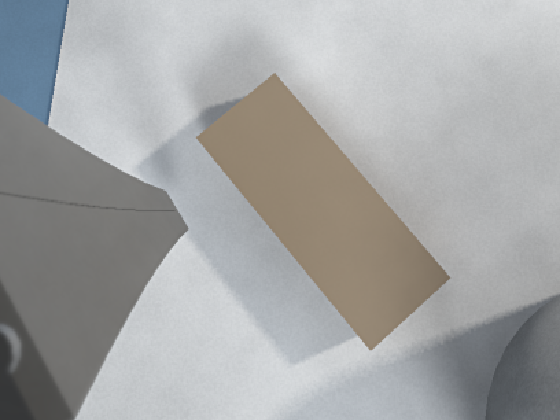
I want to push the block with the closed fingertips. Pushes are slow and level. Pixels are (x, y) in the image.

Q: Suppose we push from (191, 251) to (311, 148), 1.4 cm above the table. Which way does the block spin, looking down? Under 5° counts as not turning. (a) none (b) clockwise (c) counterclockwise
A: b
